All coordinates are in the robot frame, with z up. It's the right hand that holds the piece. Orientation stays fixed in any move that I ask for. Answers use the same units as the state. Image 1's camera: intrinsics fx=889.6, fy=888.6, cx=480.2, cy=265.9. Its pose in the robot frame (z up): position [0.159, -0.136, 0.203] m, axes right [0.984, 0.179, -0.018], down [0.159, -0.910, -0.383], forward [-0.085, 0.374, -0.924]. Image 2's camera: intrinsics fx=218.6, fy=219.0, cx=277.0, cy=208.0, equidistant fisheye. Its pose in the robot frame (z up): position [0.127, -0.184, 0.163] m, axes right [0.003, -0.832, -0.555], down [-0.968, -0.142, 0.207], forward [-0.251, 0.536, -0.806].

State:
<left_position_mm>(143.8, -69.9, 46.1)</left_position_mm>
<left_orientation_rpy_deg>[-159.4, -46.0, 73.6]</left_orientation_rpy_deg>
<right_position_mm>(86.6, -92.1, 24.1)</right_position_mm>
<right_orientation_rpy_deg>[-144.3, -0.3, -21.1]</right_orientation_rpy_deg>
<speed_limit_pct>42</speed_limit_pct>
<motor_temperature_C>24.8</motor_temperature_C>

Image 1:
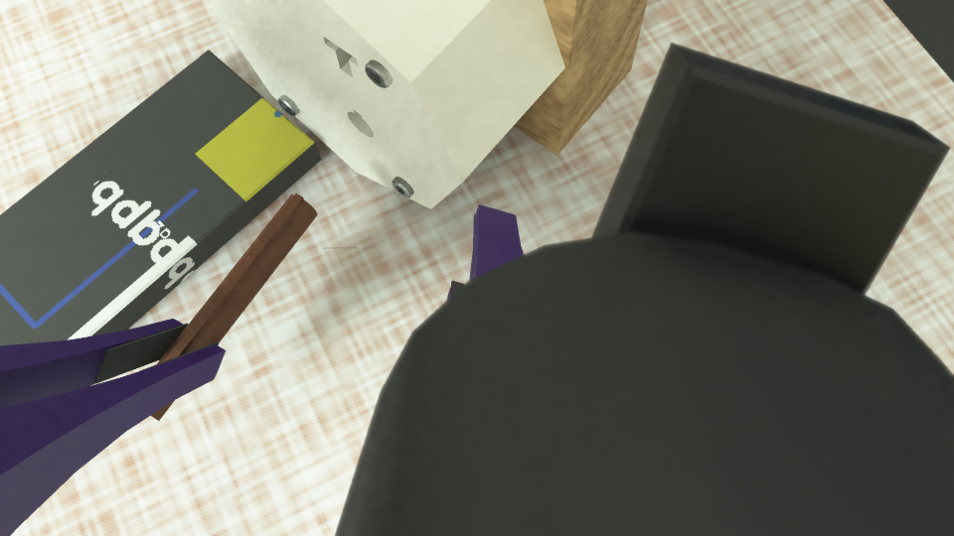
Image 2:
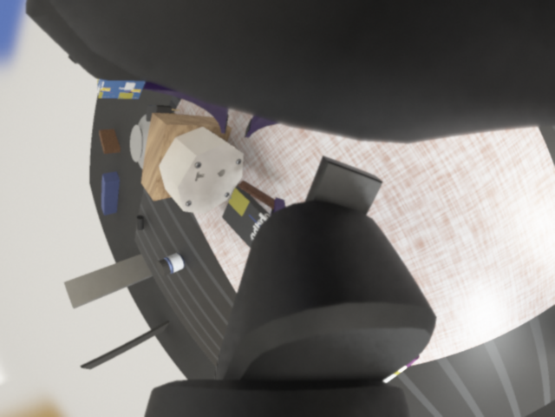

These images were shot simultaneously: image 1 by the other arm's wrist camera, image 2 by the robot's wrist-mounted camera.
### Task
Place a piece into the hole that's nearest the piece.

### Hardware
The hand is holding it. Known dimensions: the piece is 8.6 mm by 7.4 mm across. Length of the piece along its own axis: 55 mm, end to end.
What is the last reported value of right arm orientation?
[-144.3, -0.3, -21.1]
